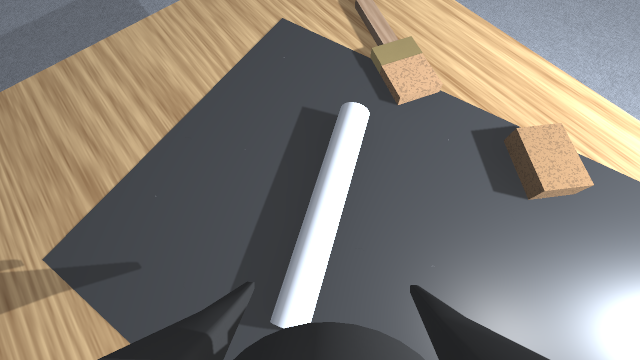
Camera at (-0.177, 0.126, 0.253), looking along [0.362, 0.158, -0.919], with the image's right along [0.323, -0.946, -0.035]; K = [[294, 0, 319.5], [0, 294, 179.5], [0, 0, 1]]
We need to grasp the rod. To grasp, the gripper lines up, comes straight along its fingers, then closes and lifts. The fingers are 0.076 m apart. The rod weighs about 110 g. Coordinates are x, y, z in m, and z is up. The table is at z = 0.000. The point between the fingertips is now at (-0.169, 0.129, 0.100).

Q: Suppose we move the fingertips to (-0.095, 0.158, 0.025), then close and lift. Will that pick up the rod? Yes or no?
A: No

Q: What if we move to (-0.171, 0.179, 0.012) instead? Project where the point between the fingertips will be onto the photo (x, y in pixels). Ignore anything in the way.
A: (270, 274)

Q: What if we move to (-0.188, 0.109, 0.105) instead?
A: (361, 346)

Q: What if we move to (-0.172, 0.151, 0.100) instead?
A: (286, 278)

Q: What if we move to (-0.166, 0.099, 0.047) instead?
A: (377, 302)
